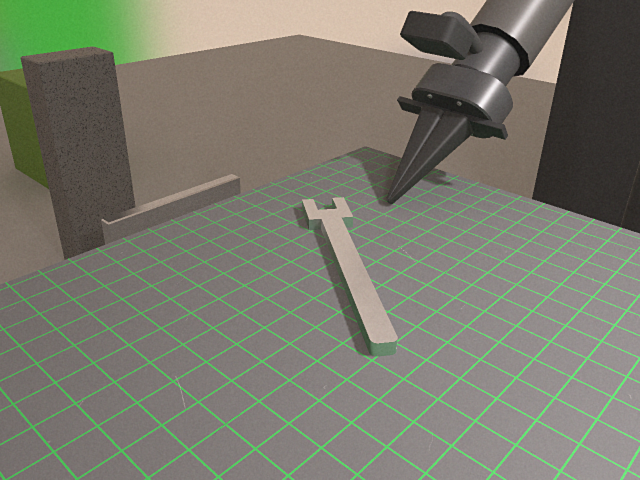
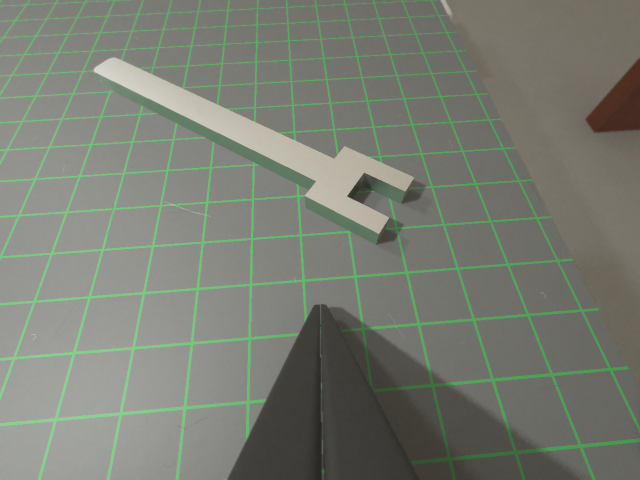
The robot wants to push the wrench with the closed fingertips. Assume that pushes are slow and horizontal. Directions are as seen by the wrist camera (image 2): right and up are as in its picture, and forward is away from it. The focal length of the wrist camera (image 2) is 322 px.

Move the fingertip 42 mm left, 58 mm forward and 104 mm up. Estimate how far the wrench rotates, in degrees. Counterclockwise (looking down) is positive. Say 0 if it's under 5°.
10

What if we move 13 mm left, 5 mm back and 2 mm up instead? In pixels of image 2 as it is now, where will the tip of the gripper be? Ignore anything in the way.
[289, 307]
